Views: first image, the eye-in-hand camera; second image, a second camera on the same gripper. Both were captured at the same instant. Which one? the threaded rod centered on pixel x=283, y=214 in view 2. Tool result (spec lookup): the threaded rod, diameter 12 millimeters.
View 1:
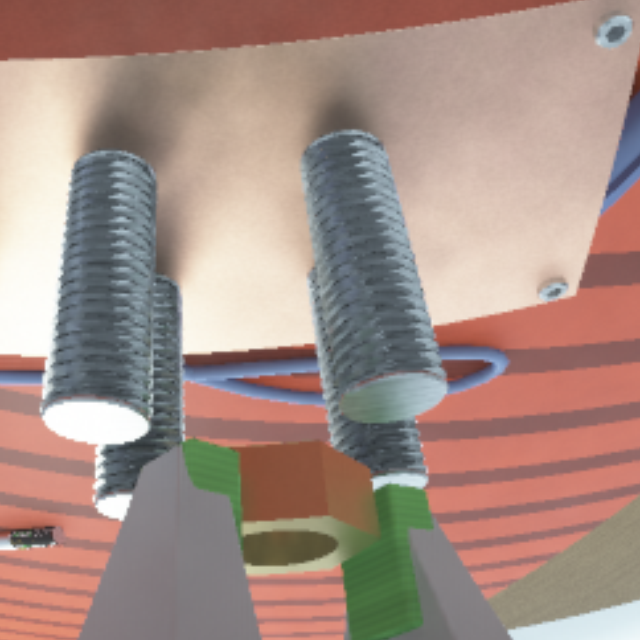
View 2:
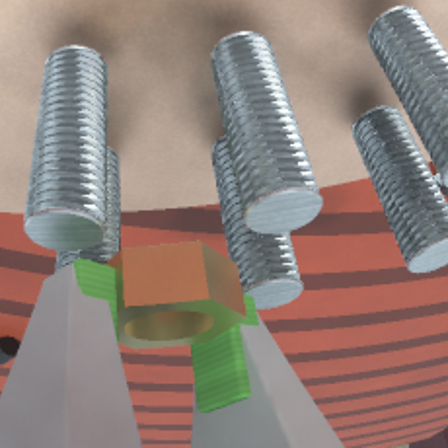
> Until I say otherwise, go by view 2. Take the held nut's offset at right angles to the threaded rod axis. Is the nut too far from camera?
Yes

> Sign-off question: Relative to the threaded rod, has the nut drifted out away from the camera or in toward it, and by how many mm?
Out away from the camera, 10.2 mm

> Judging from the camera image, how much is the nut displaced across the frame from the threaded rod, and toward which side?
18.6 mm toward the left

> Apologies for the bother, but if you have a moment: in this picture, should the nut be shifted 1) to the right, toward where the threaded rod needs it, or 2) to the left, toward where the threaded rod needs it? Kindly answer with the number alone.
1

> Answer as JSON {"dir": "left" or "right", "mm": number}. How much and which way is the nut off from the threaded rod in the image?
{"dir": "left", "mm": 18.6}

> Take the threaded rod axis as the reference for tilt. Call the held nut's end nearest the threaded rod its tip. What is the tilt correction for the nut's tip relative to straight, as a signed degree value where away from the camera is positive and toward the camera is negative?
+3°

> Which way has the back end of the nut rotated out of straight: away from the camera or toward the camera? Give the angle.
Away from the camera, 3°

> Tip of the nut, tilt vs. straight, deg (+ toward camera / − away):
3°
